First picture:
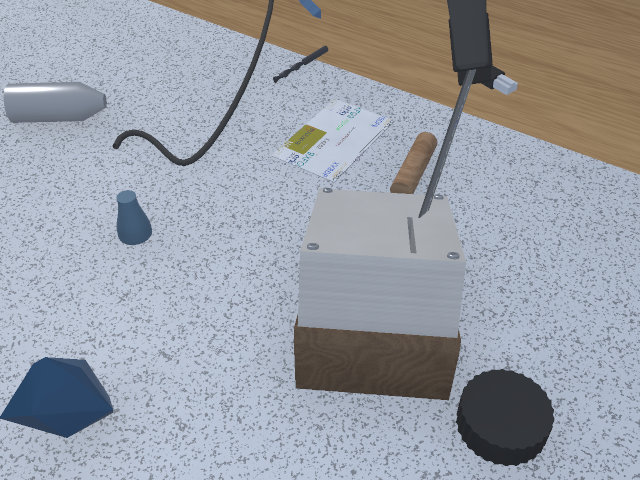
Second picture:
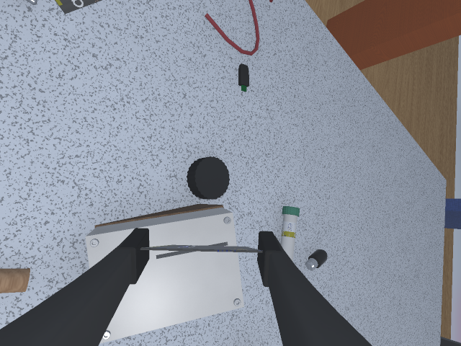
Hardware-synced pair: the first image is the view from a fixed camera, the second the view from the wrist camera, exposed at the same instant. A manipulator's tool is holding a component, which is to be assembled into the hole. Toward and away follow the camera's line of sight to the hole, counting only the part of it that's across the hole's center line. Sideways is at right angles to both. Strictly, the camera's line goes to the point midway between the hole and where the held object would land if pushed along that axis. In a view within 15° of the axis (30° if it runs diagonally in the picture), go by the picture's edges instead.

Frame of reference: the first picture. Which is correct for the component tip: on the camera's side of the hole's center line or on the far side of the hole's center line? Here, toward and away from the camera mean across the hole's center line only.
Camera's side
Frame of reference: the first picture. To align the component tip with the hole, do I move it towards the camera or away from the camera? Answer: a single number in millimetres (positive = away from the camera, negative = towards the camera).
+10
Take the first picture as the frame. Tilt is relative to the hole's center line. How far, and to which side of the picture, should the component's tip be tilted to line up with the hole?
13° to the right
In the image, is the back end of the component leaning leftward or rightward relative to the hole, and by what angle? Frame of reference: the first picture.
Rightward, 13°
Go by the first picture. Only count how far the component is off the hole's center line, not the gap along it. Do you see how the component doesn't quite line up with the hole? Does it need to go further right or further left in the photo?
It needs to go further left.
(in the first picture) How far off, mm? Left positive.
-5 mm
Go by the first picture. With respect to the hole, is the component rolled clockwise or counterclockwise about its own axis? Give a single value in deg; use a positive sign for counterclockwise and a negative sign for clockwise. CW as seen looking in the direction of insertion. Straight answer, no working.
-10
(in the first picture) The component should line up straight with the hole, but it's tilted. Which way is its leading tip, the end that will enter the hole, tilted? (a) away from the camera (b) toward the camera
b
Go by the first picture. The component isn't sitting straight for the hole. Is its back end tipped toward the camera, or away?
Away
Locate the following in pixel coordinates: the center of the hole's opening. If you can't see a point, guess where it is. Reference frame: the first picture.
[411, 233]
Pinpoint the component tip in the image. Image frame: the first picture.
[423, 213]
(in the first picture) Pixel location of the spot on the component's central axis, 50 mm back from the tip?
[456, 115]
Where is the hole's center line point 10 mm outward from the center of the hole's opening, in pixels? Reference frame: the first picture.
[413, 215]
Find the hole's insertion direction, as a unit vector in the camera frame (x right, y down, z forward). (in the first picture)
[-0.04, 0.94, 0.34]
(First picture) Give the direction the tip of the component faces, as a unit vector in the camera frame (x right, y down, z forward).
[-0.29, 0.94, 0.17]
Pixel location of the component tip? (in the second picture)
[208, 246]
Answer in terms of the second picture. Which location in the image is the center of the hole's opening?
[193, 250]
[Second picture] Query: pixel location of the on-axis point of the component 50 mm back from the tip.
[205, 248]
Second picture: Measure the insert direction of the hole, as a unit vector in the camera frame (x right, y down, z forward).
[-0.25, 0.01, 0.97]
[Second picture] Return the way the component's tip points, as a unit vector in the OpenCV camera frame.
[-0.04, 0.23, 0.97]
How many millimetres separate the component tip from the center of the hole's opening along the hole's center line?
14 mm
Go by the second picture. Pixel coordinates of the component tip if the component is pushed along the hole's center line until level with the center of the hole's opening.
[205, 241]
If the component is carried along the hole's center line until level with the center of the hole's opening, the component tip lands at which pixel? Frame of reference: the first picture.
[421, 241]
